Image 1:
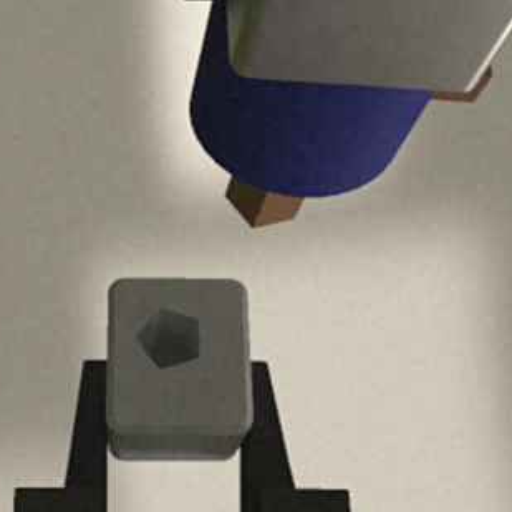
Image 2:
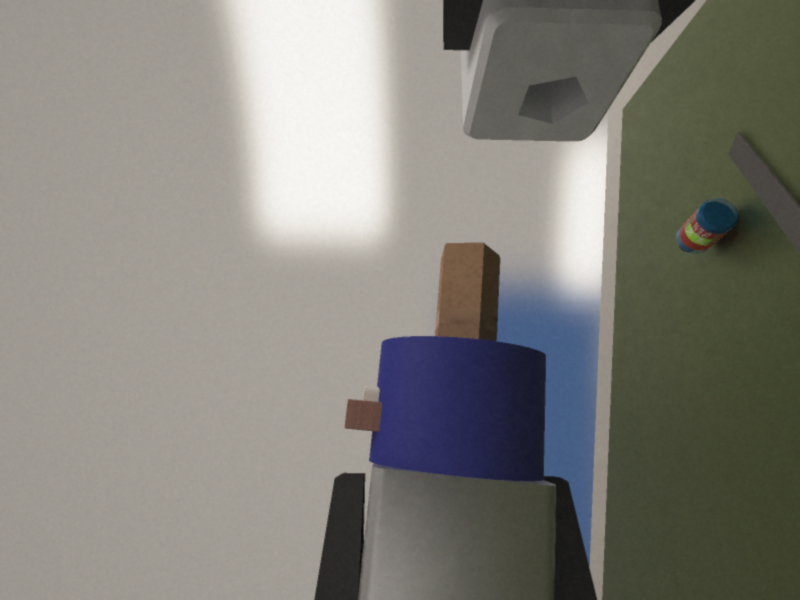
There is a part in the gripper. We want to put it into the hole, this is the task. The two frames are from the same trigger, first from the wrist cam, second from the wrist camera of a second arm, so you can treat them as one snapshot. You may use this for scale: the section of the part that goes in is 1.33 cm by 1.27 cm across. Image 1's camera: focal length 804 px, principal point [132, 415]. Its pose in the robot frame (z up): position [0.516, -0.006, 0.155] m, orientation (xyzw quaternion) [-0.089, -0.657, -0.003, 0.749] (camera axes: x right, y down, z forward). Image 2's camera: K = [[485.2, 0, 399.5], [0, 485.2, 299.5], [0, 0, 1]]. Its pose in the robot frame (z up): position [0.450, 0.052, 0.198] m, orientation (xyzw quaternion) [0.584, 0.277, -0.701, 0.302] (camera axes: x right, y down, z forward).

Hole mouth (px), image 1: [170, 338]
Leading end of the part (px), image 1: [261, 199]
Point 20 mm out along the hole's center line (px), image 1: [176, 296]
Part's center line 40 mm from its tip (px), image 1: [333, 26]
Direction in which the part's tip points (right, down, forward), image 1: [-0.09, 0.33, 0.94]
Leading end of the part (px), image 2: [468, 251]
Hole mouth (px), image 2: [552, 101]
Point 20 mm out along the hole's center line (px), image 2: [560, 188]
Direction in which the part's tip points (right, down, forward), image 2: [0.10, -0.96, 0.25]
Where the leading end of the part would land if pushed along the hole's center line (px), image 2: [465, 148]
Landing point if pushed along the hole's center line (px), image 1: [241, 266]

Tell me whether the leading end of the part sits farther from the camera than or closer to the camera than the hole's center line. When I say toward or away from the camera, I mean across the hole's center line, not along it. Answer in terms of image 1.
Farther

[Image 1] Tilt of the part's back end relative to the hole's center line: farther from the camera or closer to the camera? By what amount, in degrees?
Farther, 4°

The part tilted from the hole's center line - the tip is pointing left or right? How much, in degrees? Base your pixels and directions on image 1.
Left, 4°

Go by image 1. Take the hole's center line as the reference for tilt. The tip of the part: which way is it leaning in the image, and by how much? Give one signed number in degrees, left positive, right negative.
4°

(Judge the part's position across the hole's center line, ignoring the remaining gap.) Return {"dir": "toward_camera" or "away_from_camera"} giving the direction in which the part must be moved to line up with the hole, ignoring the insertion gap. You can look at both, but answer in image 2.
{"dir": "toward_camera"}

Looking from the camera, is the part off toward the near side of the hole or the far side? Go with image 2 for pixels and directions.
Far side
